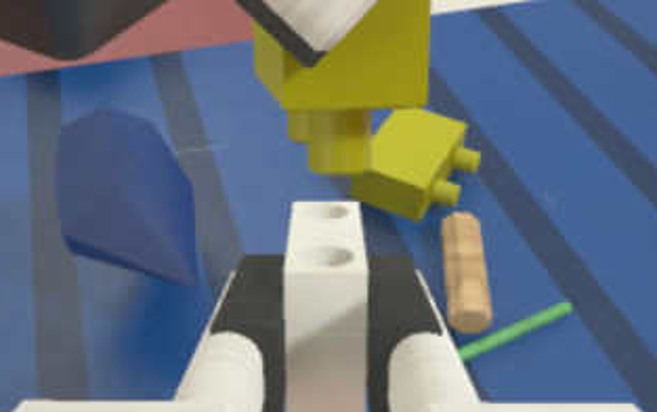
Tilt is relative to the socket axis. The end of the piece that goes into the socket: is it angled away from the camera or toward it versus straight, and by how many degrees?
Toward the camera, 2°
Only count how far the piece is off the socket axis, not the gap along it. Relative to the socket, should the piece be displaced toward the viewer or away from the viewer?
Away from the viewer
